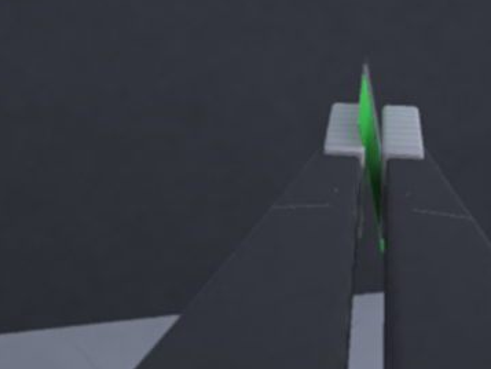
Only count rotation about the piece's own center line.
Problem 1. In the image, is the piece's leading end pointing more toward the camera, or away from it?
Away

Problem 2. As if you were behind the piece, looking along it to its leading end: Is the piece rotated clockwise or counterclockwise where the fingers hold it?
Counterclockwise
